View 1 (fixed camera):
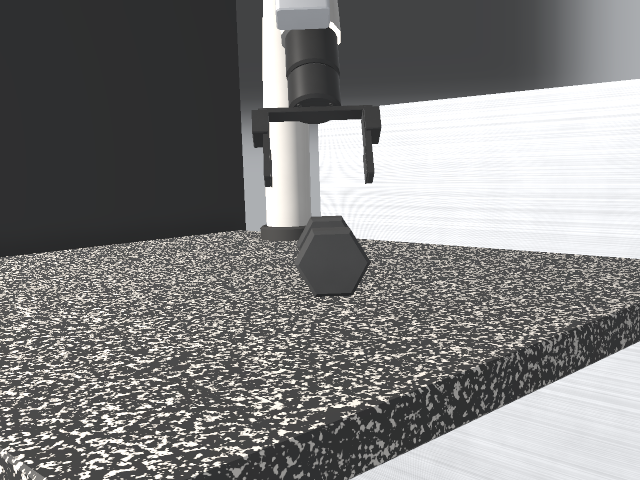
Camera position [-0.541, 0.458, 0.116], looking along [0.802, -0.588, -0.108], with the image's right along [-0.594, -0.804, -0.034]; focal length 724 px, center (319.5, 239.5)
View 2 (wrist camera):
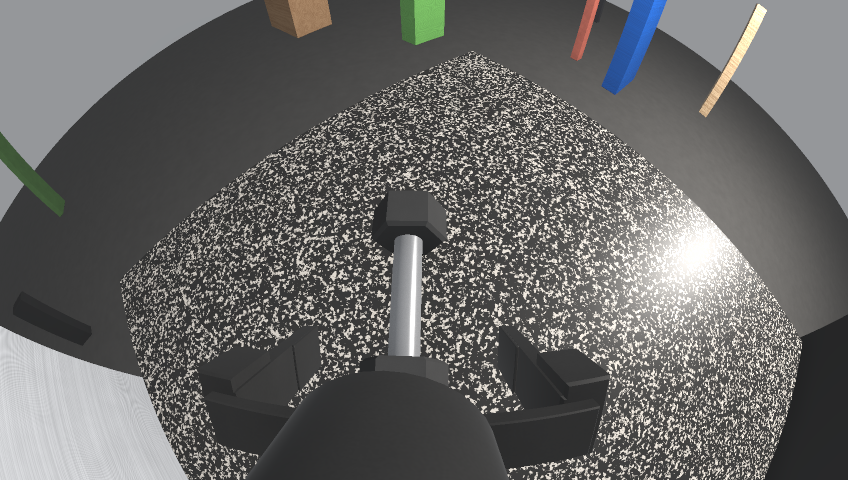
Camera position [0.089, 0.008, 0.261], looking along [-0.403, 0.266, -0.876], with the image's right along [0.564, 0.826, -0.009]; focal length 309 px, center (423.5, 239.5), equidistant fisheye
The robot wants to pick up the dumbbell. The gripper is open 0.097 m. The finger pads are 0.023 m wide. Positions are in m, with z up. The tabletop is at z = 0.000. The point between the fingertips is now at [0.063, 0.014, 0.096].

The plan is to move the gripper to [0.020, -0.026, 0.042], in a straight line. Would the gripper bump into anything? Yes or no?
Yes
